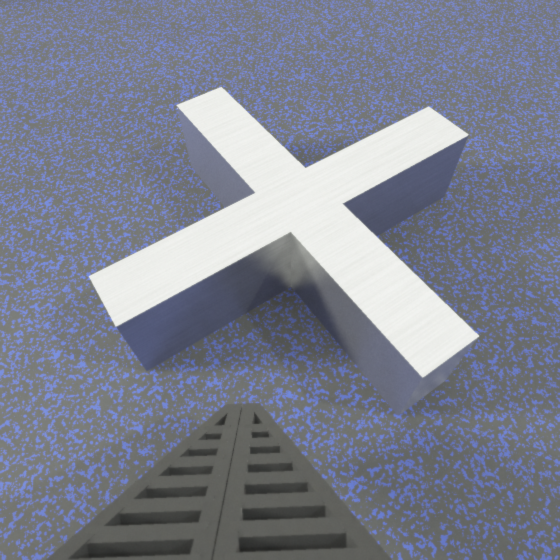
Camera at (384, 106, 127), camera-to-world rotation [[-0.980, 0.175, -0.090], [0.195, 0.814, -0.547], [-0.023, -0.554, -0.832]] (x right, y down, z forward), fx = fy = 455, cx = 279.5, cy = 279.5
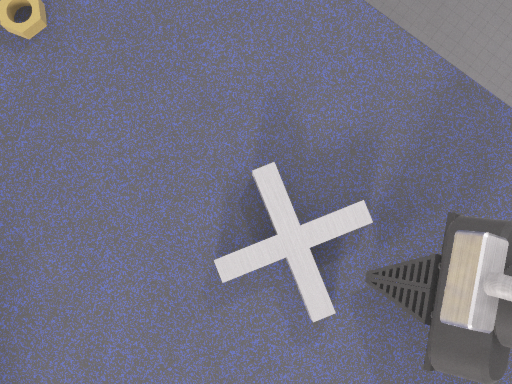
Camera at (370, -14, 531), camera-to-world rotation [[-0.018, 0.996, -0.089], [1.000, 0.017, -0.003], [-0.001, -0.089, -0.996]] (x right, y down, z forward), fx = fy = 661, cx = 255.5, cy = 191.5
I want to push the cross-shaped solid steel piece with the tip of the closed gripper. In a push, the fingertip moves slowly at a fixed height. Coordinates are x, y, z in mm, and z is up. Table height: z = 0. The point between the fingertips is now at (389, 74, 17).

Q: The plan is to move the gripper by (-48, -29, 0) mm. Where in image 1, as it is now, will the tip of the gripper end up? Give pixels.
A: (398, 293)

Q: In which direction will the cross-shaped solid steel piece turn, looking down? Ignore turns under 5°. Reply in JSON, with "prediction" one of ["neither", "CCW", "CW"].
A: {"prediction": "CCW"}
